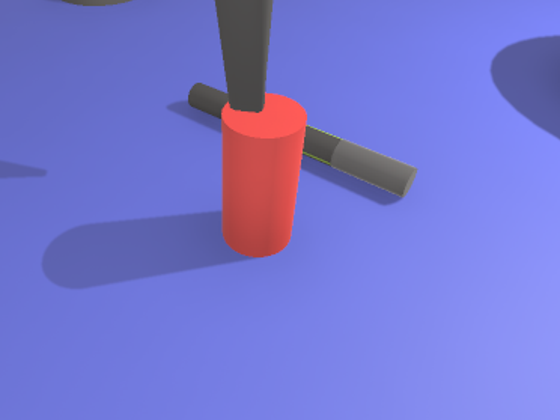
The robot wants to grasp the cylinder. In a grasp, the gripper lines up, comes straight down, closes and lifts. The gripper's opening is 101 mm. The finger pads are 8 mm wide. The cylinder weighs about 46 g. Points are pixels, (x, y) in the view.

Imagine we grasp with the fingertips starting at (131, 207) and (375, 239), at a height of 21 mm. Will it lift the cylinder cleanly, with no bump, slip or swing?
No
